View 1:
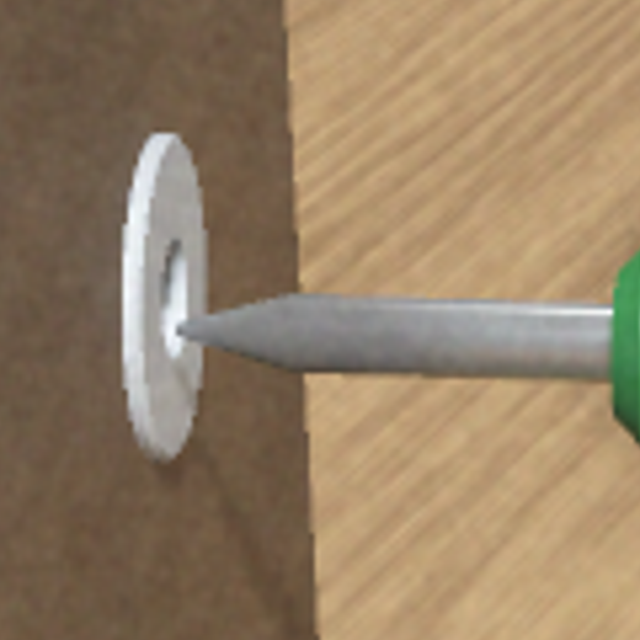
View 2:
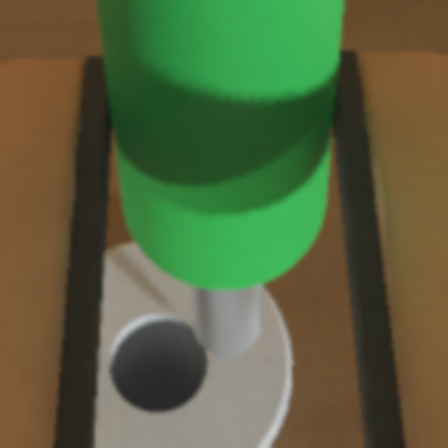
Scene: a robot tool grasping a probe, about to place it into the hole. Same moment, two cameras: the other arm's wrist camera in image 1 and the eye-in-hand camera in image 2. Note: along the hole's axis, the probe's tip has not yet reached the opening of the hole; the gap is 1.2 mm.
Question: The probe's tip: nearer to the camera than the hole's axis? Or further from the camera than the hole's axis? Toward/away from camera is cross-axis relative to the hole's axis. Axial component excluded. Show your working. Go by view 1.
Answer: View 1: tip at (176, 329), hole at (175, 298)
View 2: tip at (227, 359), hole at (158, 362)
Let g be the gap along the axis, d the offset away from view 1's camera, and s the offset downward in view 1
s ≈ 2.0 mm
In view 1 it looks 0.1 mm out along the axis: 0.98 g + 0.2 d = 0.1
In view 2 it looks 5.6 mm across the axis (right is positive): -0.87 d + 0.5 s = 5.6
Solving: g = 1.2 mm, d = -5.3 mm
Answer: Nearer

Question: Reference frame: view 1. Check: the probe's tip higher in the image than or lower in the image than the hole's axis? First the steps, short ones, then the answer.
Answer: Tip at (176, 329), hole at (175, 298)
Gap along the axis ≈ 1.2 mm
Pushed straight in, it lands at (158, 328)
Its miss has a component of 30.8 px toward the bottom of the picture
Scale that way ≈ 15.25 px/mm
Offset = 30.8 / 15.25 = 2.0 mm
Answer: Lower
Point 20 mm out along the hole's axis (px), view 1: (472, 307)
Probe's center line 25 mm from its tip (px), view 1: (555, 341)
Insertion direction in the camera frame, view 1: [-0.99, -0.04, 0.09]
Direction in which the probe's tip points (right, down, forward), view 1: [-0.99, -0.04, 0.09]
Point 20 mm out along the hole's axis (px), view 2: (147, 263)
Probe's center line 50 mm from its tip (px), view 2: (221, 48)
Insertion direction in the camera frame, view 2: [0.02, 0.63, 0.78]
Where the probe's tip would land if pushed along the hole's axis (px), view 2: (227, 364)
